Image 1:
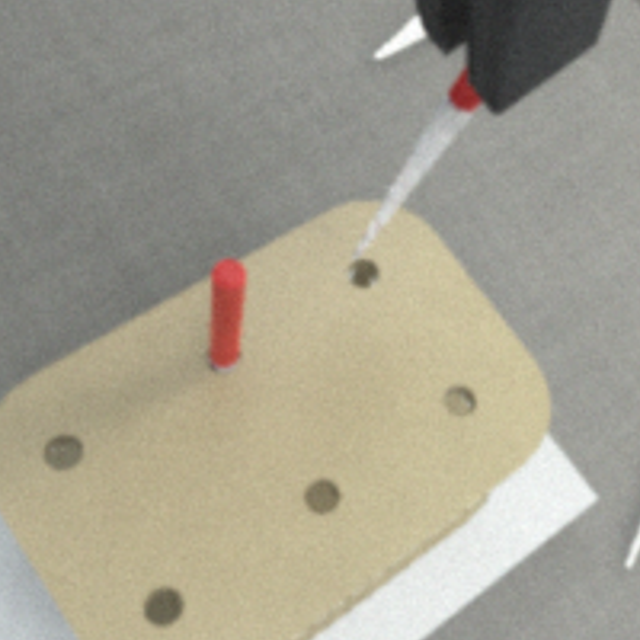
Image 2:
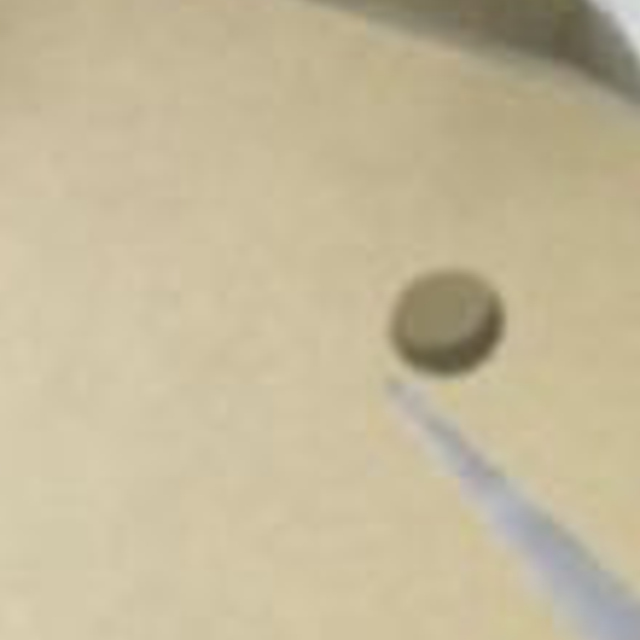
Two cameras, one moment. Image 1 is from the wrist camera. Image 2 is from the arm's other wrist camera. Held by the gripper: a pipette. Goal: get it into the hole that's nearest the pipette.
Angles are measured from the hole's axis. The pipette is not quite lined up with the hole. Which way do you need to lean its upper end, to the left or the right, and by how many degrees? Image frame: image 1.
To the left, 12°
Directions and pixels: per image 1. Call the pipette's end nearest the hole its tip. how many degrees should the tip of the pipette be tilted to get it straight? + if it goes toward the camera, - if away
-15°
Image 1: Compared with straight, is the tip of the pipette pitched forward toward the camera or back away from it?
The tip is pitched forward toward the camera.
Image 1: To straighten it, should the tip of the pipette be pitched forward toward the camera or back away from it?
The tip should be pitched back away from the camera.
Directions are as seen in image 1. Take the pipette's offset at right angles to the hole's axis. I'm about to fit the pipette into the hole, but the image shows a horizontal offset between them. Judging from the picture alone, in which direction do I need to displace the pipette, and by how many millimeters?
Right, 2.4 mm.
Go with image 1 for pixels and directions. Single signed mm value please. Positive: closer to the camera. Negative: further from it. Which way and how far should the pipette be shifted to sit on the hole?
-3.6
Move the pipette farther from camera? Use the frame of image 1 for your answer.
Yes
